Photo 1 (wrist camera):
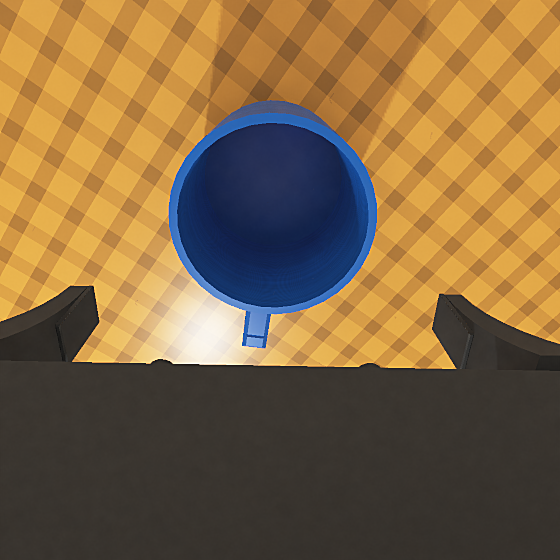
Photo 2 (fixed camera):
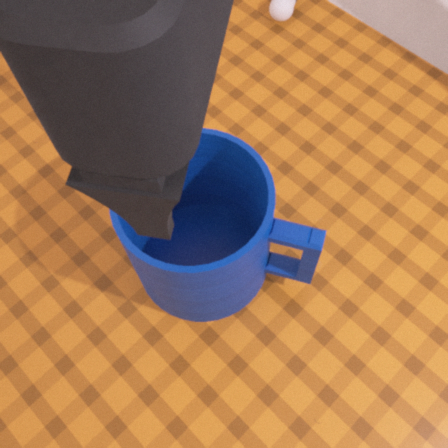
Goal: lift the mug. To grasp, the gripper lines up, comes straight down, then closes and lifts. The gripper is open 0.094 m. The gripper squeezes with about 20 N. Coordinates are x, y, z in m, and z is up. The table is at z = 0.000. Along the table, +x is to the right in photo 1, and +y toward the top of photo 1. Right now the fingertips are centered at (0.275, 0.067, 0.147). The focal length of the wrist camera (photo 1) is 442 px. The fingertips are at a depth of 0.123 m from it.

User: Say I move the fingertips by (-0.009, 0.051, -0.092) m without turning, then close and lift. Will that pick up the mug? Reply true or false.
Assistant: false

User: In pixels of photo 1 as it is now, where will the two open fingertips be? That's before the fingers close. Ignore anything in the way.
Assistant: (134, 90) and (359, 98)

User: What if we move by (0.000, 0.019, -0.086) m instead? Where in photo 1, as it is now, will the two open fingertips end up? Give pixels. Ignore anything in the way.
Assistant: (160, 170) and (376, 177)

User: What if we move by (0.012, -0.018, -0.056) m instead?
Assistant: (183, 278) and (412, 284)

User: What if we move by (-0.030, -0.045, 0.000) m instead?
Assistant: (26, 429) and (321, 433)
